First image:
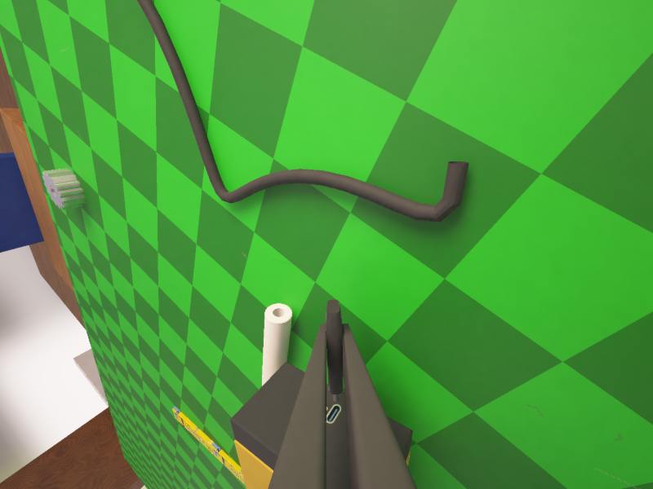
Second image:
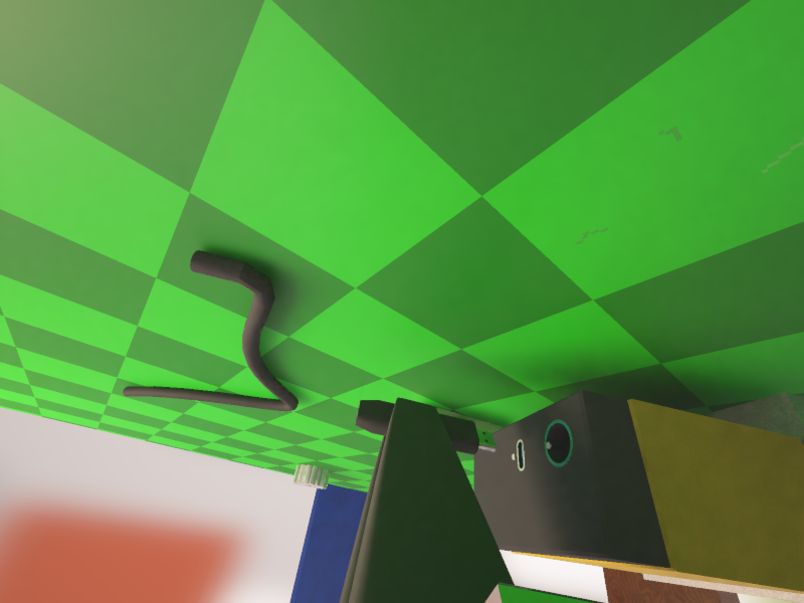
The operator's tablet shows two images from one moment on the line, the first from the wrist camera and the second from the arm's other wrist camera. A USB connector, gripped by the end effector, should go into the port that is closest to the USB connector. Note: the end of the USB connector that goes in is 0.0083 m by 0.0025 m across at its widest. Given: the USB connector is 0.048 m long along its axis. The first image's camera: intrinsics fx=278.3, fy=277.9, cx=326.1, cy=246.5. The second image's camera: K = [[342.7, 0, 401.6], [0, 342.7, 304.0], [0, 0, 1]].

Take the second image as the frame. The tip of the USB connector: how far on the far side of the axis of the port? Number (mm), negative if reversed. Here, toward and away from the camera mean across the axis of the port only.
1

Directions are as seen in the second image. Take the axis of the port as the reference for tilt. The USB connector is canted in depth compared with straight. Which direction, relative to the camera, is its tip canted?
Toward the camera

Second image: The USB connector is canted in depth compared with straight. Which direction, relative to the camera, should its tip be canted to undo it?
Away from the camera

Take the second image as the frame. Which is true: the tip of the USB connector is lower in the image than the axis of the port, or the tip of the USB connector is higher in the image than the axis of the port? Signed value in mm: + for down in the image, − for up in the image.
-2

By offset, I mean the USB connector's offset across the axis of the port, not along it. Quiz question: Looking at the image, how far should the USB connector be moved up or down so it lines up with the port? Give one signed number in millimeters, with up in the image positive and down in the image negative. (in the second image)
-2 mm

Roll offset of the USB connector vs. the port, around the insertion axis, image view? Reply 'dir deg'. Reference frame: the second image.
ccw 33

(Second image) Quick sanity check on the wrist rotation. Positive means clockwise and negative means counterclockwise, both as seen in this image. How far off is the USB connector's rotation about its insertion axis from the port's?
-33°

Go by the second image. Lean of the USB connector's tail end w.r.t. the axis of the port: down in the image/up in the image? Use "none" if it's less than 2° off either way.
none

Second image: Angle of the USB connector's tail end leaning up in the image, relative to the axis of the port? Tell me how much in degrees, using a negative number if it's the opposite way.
1

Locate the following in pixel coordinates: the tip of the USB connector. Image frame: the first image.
[336, 394]

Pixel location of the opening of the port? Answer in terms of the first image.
[333, 413]

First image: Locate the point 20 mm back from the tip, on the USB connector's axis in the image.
[335, 361]

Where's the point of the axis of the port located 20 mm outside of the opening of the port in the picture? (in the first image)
[332, 383]

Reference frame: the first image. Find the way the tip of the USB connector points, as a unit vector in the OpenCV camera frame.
[0.04, 0.92, 0.38]

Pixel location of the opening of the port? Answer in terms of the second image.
[520, 454]

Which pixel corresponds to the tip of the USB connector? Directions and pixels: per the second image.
[493, 441]

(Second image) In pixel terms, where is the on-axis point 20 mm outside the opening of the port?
[467, 444]

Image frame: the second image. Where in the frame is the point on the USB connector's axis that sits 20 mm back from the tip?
[438, 429]

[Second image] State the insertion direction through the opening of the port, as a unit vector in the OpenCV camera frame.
[0.96, 0.24, 0.14]

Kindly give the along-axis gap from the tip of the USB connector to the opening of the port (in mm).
10

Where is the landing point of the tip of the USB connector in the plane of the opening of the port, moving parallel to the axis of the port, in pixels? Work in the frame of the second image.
[520, 447]

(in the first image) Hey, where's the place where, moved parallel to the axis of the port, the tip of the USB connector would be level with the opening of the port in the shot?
[336, 409]

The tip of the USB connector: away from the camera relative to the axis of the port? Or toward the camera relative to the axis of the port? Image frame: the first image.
away

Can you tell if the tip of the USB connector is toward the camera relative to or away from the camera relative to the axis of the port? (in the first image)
away
